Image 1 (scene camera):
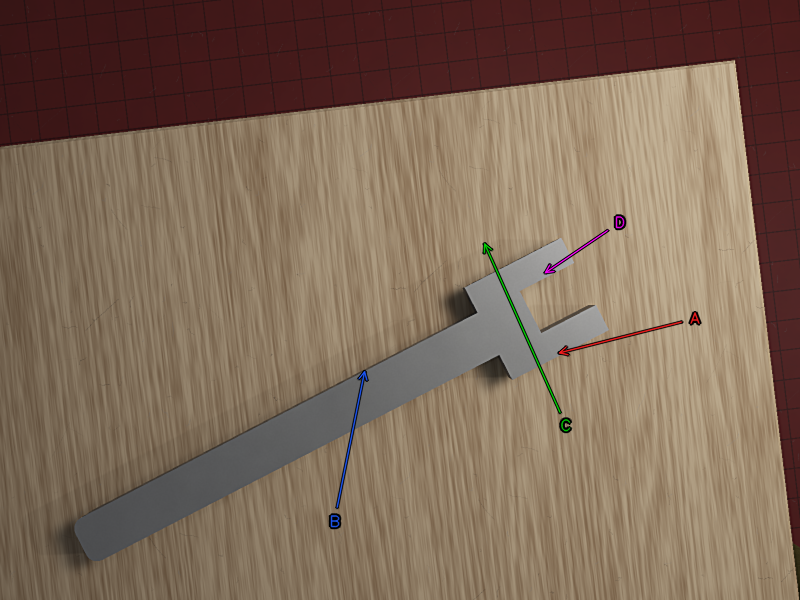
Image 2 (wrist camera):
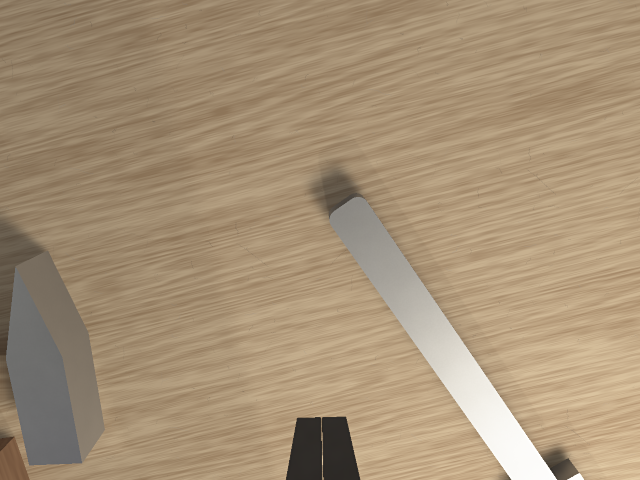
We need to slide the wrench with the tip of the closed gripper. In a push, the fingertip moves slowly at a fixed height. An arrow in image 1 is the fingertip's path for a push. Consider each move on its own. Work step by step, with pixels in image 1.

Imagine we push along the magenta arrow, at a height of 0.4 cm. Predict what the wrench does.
Center of mass: [357, 400]
Path: [607, 230] to [545, 272]
The line of the push goes through the center of mass.
That leaves almost no lever to turn it.
Answer: It slides along with almost no turn.

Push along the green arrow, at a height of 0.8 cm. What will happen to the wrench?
Center of mass: [357, 400]
Path: [560, 412] to [484, 244]
Looking along the push, its line passes 8.9 cm right of the center of mass.
Pushing on the right turns it counterclockwise.
Answer: It slides, and turns counterclockwise by about 25° (seen from above).
